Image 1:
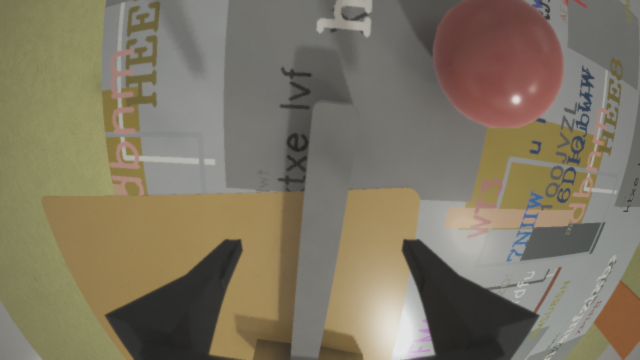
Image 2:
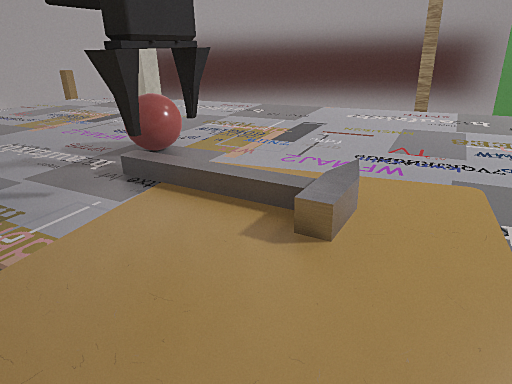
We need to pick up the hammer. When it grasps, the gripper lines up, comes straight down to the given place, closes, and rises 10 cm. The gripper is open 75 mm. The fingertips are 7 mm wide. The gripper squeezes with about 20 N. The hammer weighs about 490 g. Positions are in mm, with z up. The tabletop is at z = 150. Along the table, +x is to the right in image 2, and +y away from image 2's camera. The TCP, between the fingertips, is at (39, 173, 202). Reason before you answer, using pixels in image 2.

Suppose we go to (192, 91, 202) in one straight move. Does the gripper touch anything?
Path of the gripper's tip: (166, 125) to (355, 143)
Height above the table: 52 mm to 52 mm
Nothing is in the way.
Answer: No.
